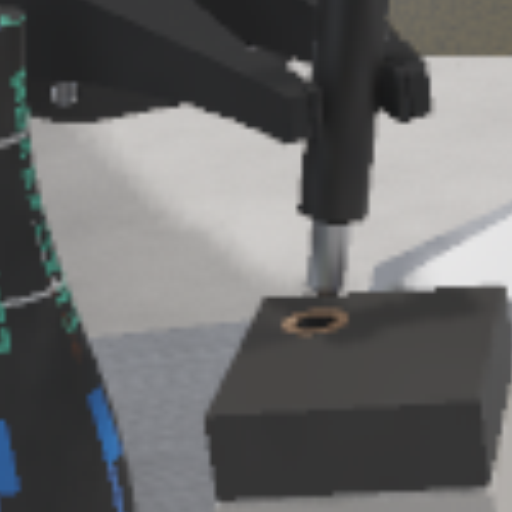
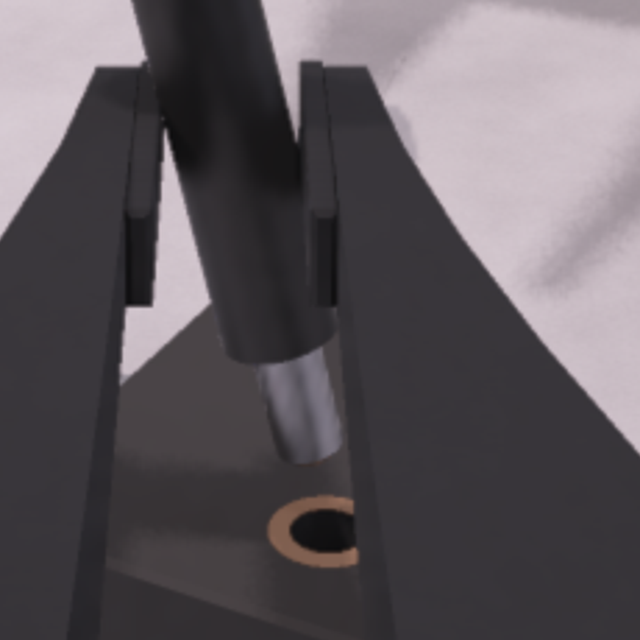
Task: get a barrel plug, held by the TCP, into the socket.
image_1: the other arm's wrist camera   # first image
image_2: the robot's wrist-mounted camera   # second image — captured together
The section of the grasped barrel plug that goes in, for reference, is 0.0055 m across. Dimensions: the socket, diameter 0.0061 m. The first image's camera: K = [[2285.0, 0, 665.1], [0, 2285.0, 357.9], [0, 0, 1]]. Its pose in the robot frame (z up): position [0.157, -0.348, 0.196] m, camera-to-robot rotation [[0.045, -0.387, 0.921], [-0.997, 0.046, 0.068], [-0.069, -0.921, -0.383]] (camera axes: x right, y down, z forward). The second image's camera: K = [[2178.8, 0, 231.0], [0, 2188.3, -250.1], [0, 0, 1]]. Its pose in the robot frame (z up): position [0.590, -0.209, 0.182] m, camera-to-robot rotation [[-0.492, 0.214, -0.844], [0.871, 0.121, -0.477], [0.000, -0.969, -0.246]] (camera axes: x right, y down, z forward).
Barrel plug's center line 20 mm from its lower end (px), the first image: [338, 151]

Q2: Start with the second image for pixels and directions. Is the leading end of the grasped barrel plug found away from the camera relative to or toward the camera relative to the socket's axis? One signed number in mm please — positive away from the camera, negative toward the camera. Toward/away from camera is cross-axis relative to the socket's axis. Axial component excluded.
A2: +2.6

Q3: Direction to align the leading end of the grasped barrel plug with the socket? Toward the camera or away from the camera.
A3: Toward
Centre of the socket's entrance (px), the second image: [327, 531]
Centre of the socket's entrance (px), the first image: [315, 322]
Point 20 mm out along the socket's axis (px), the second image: [330, 301]
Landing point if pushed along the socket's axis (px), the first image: [329, 325]
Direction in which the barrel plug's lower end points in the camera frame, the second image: [0.23, 0.94, 0.25]
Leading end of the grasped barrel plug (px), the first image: [325, 290]
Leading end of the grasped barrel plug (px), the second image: [311, 452]
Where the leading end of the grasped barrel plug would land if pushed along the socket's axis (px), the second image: [311, 511]

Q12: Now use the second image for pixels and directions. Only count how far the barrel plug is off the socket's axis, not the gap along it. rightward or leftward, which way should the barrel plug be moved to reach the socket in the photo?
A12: rightward

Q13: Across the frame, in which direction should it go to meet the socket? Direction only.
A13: right
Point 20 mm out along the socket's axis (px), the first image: [297, 187]
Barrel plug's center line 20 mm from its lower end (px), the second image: [254, 228]
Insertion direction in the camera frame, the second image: [0.00, 0.97, 0.25]

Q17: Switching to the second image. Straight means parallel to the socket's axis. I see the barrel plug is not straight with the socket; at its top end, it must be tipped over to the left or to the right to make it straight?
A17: It must be tipped to the right.

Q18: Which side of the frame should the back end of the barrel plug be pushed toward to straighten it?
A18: Right

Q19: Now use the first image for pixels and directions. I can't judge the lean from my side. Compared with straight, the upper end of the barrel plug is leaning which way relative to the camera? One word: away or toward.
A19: away

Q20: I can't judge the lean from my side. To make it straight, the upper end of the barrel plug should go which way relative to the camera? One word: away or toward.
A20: toward
